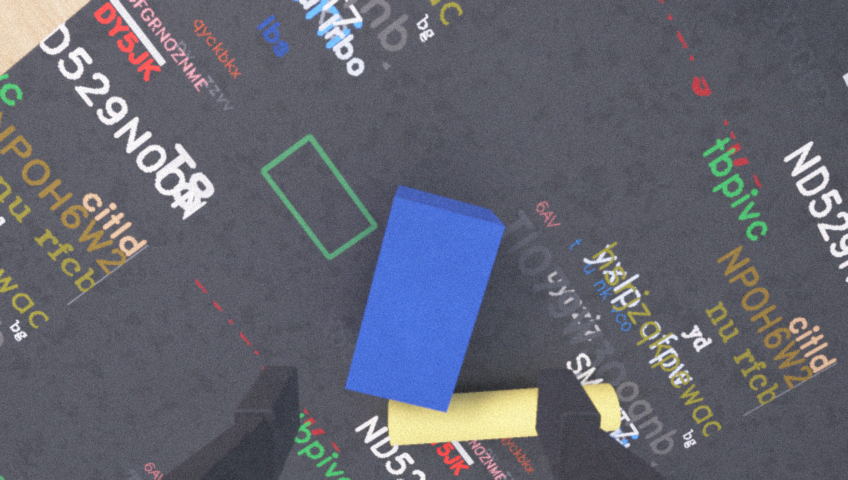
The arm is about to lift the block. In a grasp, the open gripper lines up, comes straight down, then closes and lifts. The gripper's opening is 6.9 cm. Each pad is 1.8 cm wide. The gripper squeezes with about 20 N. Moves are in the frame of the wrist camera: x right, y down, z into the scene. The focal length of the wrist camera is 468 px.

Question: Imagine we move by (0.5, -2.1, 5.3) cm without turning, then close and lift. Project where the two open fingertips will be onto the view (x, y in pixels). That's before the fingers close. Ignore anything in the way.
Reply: (347, 301) and (517, 303)

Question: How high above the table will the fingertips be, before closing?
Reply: 1.8 cm

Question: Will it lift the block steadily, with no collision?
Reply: Yes

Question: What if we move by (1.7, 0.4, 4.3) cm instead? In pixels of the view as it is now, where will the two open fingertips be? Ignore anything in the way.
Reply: (374, 371) and (554, 373)

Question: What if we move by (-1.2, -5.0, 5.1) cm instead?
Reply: (304, 229) and (476, 231)

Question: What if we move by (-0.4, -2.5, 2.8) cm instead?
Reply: (310, 299) and (506, 301)
